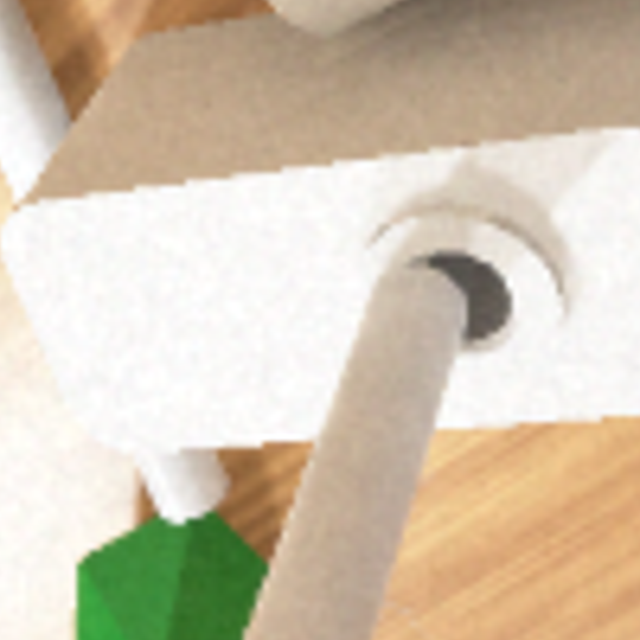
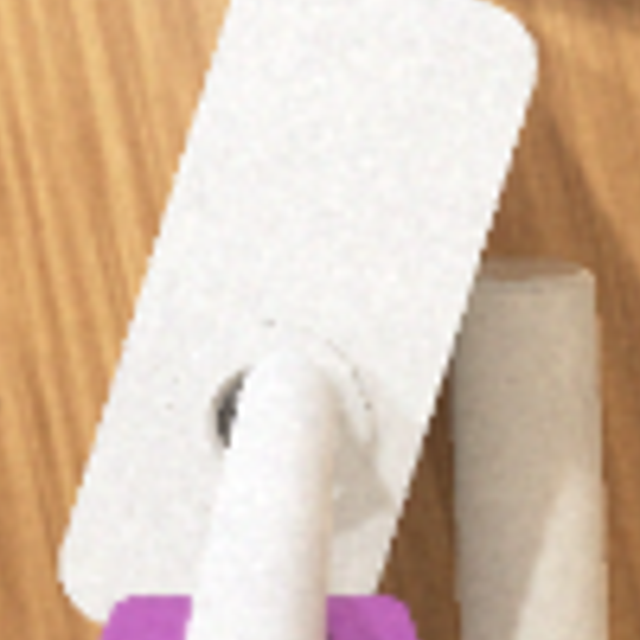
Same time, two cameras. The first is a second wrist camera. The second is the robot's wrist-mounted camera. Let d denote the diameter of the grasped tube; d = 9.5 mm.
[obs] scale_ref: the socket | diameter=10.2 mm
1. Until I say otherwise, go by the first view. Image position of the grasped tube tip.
(418, 305)
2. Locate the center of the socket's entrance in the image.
(457, 303)
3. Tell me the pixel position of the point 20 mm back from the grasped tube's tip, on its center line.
(372, 444)
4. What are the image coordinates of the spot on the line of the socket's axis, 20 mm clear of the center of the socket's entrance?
(407, 437)
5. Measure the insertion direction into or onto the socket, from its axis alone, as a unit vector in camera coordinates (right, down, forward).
[0.28, -0.51, 0.81]
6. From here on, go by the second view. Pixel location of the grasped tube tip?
(288, 400)
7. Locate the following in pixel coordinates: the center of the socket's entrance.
(268, 424)
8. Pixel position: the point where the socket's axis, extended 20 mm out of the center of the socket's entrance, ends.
(266, 479)
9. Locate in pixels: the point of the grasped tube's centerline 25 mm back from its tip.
(279, 471)
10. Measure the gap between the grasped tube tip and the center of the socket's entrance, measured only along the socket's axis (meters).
0.0013
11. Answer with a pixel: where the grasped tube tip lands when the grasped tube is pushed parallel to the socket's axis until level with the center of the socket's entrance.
(288, 397)
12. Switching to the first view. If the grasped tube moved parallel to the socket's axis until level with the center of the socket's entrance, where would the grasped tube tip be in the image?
(421, 297)
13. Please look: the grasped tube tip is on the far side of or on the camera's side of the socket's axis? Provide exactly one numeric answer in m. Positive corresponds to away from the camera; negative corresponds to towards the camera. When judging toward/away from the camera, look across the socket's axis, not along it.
0.0009
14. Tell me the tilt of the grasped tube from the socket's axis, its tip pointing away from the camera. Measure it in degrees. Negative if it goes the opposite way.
-1
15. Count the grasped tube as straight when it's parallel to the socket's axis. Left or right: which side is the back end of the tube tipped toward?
Right
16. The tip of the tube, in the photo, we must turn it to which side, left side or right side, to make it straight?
right
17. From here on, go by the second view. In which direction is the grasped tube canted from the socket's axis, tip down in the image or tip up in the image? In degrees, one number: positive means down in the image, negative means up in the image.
-1
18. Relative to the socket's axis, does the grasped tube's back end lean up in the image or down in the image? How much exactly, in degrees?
1° down
